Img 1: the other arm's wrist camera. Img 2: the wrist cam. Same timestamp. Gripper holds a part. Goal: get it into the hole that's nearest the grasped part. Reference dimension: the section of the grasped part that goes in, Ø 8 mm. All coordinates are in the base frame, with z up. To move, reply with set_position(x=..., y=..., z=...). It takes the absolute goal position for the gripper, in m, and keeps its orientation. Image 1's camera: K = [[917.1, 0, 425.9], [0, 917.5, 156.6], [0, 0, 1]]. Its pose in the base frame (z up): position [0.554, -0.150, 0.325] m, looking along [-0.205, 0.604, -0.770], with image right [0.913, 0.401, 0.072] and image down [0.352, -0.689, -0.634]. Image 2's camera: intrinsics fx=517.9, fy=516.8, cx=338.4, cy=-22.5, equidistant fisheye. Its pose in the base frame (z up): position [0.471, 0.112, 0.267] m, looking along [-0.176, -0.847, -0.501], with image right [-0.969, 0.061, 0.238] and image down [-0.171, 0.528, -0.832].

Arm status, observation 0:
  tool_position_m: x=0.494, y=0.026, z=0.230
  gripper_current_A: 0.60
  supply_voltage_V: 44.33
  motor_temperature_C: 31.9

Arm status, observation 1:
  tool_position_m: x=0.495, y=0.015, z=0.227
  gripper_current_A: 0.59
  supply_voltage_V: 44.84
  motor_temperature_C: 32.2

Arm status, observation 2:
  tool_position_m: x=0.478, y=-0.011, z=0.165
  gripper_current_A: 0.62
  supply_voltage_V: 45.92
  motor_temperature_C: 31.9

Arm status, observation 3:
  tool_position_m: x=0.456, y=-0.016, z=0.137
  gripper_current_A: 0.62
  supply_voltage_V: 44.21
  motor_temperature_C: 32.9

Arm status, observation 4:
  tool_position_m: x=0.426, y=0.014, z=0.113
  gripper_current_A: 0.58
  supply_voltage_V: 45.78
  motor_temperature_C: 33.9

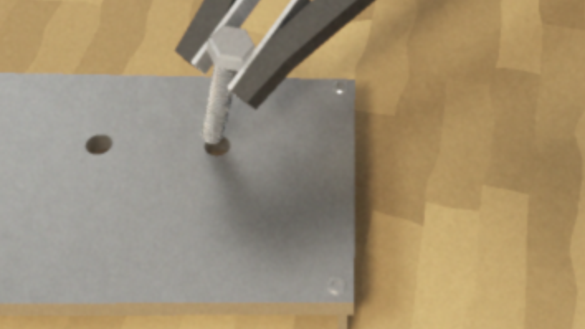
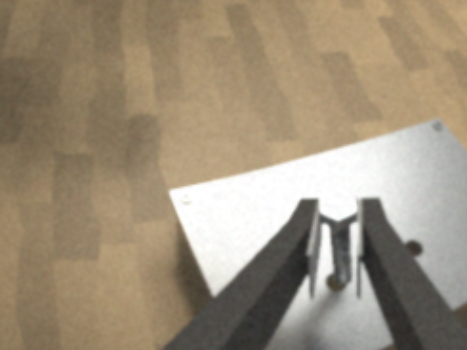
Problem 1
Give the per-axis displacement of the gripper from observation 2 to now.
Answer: x=-0.052, y=0.025, z=-0.052

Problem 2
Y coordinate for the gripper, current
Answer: 0.014 m

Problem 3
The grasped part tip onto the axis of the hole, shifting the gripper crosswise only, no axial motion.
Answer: set_position(x=0.428, y=0.014, z=0.113)
